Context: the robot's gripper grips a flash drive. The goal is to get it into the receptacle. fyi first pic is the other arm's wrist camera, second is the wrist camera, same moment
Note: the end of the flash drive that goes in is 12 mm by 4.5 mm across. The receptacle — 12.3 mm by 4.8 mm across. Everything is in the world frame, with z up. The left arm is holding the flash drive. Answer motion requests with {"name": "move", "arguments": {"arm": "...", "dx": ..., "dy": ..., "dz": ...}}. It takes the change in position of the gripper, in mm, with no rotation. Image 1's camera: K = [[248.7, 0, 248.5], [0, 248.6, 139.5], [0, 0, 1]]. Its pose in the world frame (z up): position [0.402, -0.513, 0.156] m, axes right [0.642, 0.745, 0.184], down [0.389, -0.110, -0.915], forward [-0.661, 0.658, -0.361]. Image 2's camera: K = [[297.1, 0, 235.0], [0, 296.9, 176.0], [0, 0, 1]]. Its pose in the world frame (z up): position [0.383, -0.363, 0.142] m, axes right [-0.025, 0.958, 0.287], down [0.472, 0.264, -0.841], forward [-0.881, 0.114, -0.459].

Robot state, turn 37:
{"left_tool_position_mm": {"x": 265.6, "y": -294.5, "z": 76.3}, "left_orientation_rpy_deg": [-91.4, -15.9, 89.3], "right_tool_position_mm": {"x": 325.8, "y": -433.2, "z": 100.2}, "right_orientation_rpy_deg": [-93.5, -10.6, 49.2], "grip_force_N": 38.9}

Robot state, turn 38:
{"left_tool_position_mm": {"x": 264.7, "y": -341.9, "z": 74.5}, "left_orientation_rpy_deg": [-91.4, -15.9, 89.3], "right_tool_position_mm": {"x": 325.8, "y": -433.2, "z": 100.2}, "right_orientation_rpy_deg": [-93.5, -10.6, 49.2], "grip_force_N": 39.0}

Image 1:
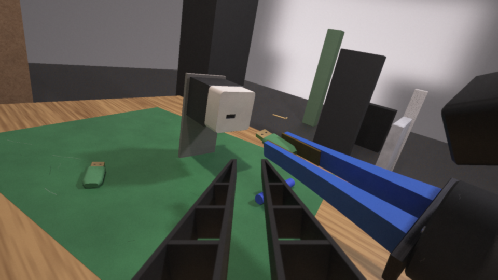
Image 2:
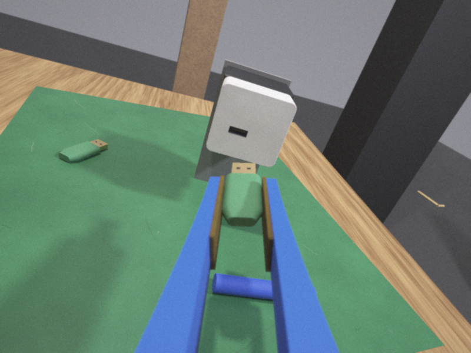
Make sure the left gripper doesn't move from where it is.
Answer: {"name": "move", "arguments": {"arm": "left", "dx": 0.0, "dy": 0.0, "dz": 0.0}}

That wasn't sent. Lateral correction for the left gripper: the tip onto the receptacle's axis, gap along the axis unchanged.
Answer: {"name": "move", "arguments": {"arm": "left", "dx": 0.0, "dy": -4.6, "dz": 2.3}}

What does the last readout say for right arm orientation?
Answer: [-93.5, -10.6, 49.2]

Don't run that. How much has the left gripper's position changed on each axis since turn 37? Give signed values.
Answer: {"x": -0.9, "y": -47.4, "z": -1.8}
